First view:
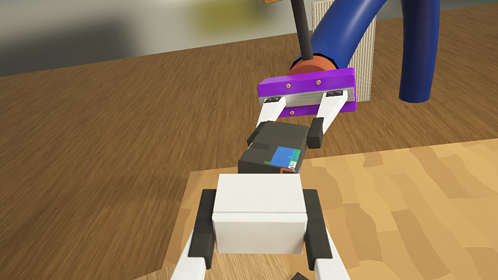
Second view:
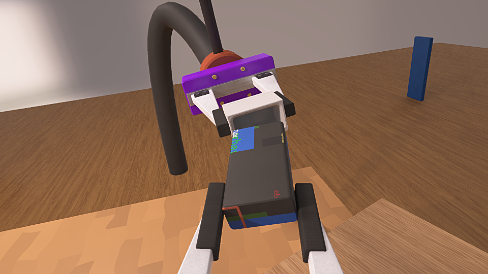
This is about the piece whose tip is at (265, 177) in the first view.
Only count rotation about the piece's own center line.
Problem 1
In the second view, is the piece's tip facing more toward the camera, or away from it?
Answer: Away

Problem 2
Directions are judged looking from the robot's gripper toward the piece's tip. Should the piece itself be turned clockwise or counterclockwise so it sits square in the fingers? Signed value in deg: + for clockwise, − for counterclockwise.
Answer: +13

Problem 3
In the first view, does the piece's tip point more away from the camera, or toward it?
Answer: Toward
